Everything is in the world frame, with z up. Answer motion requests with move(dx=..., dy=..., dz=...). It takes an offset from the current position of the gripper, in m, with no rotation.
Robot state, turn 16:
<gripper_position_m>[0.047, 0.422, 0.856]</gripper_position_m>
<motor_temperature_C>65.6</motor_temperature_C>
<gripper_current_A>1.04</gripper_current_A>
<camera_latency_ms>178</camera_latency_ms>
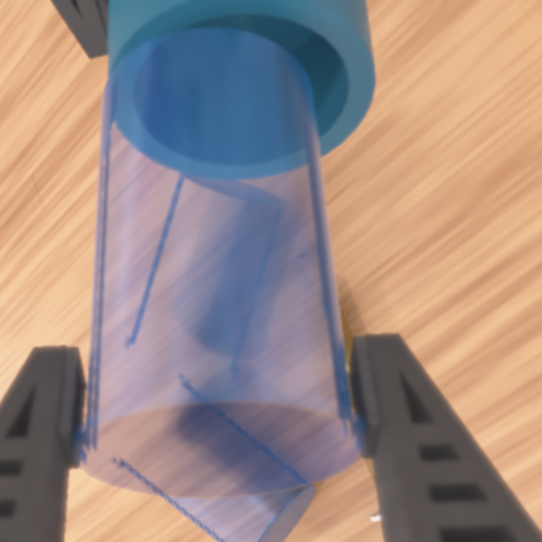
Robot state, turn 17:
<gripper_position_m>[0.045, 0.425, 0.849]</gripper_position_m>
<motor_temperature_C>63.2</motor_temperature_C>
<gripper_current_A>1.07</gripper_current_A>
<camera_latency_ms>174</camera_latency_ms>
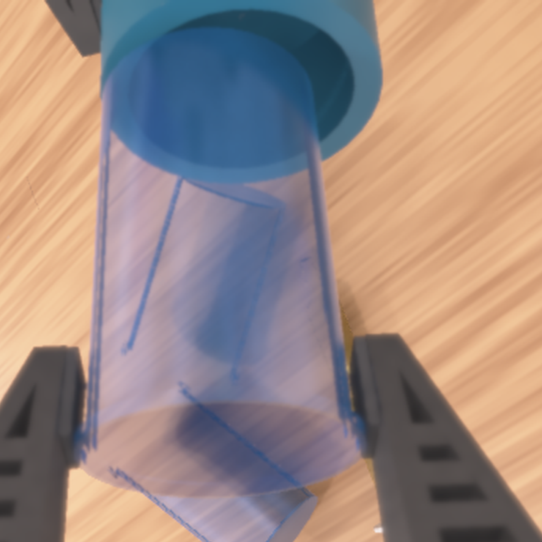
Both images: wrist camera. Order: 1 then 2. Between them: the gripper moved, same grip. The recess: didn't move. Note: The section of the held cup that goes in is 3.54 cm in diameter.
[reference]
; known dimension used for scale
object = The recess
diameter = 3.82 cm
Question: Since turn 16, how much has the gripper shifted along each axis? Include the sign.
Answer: [-0.002, 0.003, -0.007]
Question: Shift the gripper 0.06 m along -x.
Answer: move(dx=-0.060, dy=0.000, dz=0.000)
